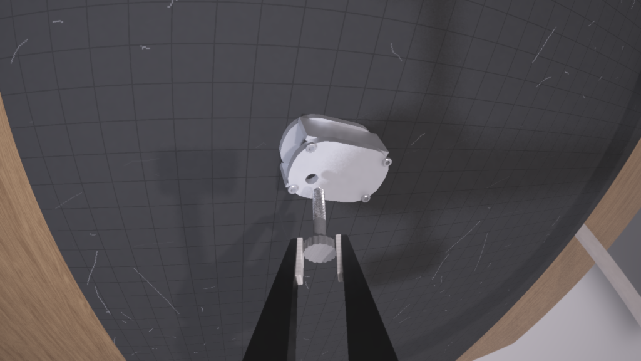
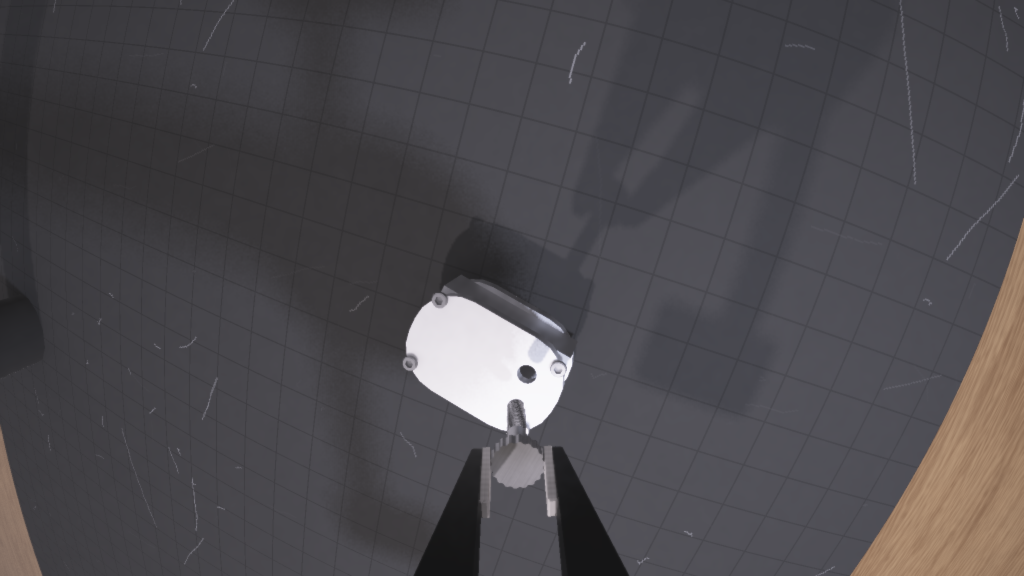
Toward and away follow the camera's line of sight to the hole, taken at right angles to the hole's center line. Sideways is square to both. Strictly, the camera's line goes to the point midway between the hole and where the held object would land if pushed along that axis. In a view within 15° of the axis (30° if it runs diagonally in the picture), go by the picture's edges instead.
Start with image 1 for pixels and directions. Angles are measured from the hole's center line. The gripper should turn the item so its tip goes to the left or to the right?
So the tip goes to the left.

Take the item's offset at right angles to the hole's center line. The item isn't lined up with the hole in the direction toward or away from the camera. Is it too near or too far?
Too near

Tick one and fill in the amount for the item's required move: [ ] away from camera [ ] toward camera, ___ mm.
Away from camera, 5.0 mm

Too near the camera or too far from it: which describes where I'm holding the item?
Too near the camera.
